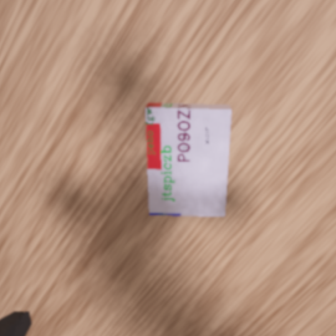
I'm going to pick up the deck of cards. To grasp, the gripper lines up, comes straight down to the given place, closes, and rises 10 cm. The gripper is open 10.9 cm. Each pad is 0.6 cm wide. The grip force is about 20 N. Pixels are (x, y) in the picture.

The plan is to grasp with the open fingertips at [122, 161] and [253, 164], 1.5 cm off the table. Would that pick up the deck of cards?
Yes
